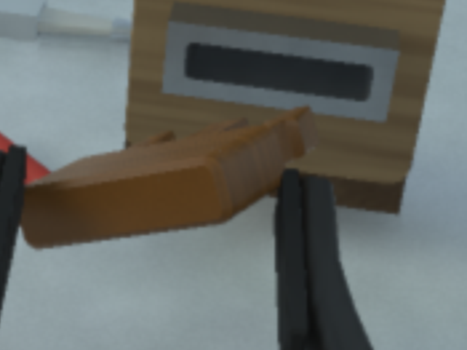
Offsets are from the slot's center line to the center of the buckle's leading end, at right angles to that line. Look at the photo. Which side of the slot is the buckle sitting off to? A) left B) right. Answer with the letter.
A
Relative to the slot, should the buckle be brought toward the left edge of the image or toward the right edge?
It should be brought toward the right edge.
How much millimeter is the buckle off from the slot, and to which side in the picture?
5.1 mm to the left
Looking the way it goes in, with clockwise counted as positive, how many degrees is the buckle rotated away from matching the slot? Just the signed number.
-27
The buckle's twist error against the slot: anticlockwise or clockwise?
The twist error is anticlockwise.
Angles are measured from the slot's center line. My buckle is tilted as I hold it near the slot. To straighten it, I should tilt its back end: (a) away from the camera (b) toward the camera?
a
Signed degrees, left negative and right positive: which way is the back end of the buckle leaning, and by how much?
-24°
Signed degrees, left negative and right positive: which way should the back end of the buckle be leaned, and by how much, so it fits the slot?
+24°
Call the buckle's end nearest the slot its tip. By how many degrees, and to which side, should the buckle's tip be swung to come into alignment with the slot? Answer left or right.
24 degrees, left
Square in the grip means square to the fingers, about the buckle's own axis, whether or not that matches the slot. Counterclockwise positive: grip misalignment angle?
+23°
